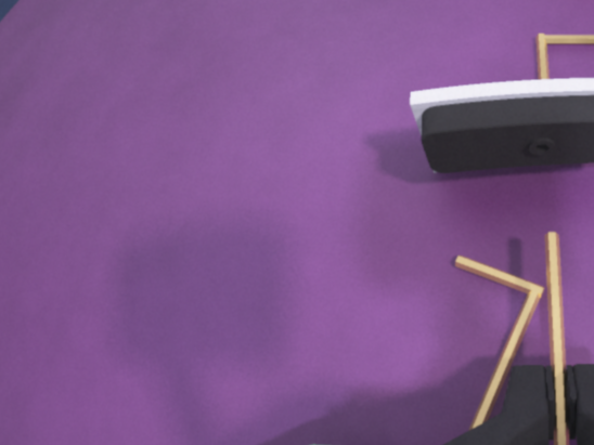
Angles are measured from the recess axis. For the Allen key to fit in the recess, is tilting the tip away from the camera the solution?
No
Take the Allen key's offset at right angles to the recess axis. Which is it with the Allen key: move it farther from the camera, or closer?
Move it closer to the camera, 8.1 mm.
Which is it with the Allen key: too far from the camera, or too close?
Too far from the camera, 8.1 mm.
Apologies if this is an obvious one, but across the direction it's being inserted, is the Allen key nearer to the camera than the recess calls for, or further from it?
further
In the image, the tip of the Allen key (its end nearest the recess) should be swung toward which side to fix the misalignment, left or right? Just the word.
left
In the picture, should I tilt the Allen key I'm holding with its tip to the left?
Yes
